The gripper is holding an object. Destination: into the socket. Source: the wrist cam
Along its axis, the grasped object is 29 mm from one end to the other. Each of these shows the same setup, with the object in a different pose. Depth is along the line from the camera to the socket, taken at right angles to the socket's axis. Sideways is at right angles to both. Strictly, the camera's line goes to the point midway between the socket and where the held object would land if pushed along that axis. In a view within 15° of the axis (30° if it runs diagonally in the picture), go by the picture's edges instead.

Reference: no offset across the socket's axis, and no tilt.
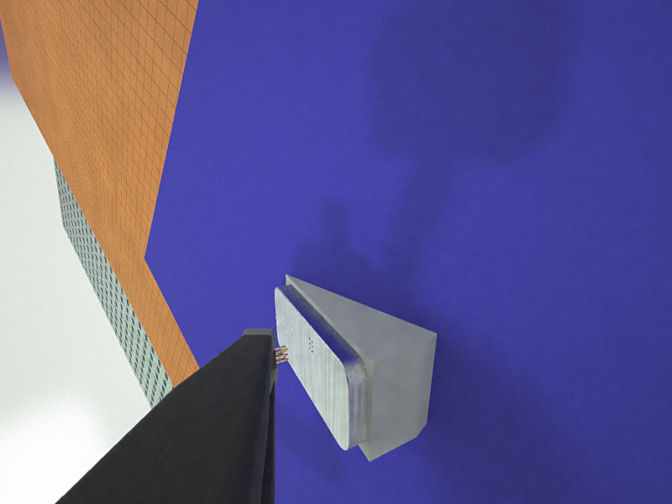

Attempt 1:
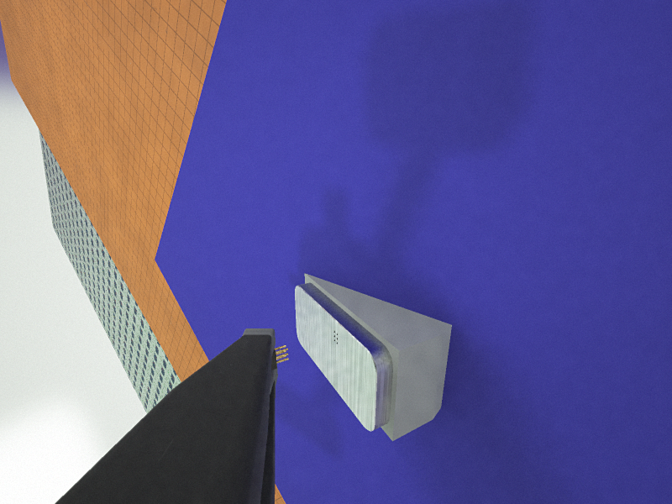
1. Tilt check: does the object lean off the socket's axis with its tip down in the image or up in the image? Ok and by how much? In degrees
0 deg

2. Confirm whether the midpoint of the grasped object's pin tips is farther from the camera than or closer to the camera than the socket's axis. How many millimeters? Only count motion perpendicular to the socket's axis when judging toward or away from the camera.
Closer, 7.1 mm

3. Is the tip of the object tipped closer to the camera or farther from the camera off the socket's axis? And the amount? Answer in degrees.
0 deg

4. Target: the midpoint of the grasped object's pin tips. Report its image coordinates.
x=286, y=352

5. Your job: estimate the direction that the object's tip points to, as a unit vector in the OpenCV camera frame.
[0.87, -0.16, 0.46]
